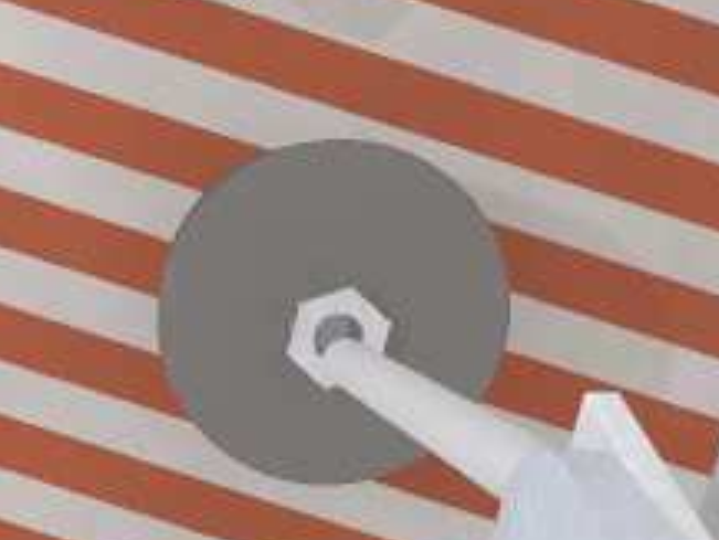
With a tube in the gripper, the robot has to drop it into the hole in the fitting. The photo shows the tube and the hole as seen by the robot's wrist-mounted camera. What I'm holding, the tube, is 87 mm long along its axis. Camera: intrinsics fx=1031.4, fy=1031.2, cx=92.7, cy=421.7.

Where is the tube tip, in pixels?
x=344, y=361
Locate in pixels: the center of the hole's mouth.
x=338, y=338
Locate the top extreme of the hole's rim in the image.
x=340, y=314
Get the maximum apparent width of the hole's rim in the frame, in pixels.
50
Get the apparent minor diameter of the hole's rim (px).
47
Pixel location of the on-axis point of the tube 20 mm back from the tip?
x=394, y=391
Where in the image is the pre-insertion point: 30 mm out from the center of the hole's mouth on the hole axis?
x=375, y=379
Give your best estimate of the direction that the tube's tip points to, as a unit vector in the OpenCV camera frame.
[-0.05, -0.23, 0.97]
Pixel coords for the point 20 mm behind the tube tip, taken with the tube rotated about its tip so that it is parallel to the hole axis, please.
x=371, y=392
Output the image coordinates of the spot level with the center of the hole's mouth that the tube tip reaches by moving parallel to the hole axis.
x=328, y=342
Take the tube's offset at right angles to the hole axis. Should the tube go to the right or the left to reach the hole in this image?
The right
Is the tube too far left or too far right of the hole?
left
